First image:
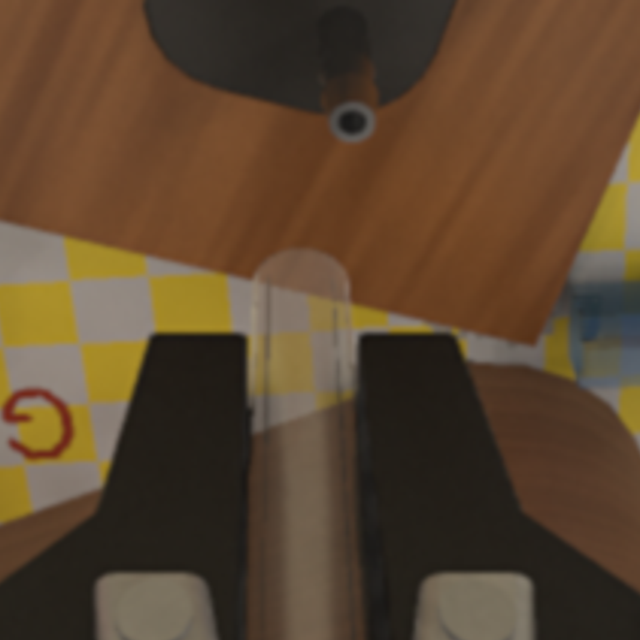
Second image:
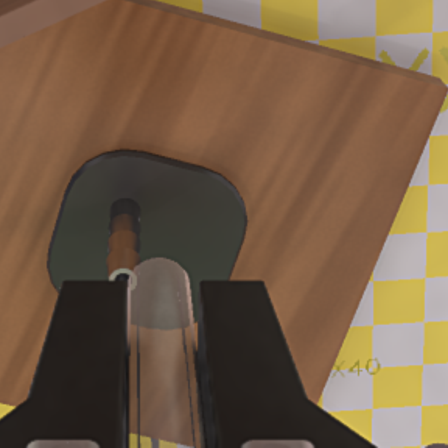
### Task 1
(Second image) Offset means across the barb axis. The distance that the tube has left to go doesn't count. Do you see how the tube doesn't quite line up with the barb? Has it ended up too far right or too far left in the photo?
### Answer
It's ended up too far right.
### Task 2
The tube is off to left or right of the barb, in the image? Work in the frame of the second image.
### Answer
Right
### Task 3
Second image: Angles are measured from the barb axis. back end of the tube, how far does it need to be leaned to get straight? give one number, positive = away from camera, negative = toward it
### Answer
+3°
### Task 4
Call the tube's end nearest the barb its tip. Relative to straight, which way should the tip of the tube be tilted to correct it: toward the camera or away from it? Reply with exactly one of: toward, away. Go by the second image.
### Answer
toward
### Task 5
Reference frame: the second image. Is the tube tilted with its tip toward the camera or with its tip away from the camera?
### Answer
It's tilted 3° with its tip away from the camera.
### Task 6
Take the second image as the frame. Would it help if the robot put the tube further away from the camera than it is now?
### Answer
Yes
